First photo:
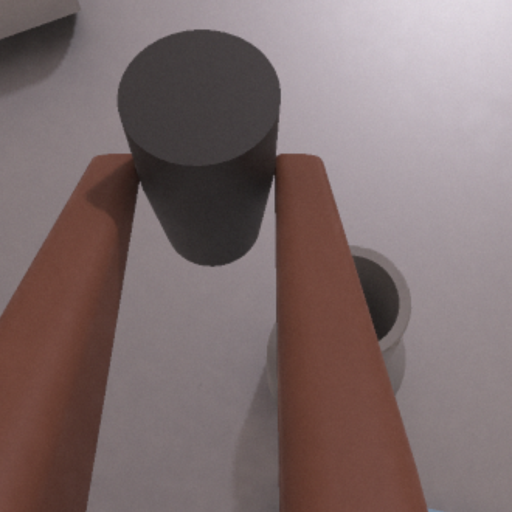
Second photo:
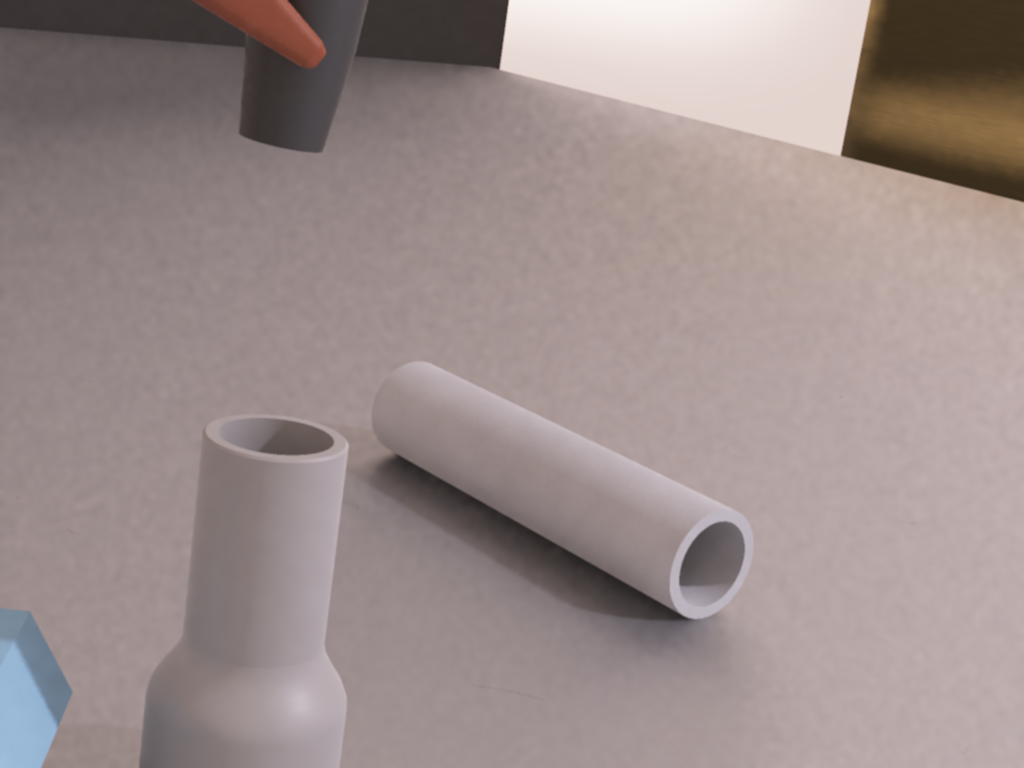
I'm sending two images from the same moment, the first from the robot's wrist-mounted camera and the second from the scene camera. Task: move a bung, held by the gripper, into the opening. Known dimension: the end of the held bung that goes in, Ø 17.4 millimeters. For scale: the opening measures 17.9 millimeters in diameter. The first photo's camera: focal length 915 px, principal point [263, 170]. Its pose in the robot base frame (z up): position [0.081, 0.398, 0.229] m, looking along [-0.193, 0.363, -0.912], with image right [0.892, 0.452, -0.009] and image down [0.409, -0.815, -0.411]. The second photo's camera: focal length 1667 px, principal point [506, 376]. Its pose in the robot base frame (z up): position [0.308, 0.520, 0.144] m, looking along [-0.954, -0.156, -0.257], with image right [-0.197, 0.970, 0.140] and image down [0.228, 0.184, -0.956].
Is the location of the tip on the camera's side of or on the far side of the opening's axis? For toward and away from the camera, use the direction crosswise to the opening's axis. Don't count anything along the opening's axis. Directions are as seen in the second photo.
Far side
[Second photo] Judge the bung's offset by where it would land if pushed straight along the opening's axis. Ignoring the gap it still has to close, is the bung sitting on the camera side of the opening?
No
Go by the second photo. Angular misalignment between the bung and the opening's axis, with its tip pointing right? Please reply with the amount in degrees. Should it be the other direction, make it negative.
-5
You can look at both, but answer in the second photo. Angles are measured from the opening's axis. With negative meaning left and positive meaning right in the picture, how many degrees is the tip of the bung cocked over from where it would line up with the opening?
-5°
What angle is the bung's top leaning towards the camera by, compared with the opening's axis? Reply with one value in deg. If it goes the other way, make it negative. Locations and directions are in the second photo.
0
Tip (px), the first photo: [213, 222]
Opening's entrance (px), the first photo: [351, 300]
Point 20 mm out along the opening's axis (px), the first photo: [360, 267]
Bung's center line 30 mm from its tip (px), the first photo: [200, 108]
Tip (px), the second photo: [281, 142]
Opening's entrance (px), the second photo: [276, 436]
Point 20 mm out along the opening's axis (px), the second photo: [290, 310]
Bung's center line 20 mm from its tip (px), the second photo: [305, 17]
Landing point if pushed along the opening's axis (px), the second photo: [254, 391]
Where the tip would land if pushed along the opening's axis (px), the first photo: [226, 303]
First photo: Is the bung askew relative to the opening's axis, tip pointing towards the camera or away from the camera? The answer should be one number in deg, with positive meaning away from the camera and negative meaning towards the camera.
-5
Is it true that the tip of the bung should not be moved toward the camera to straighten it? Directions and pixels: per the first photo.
Yes
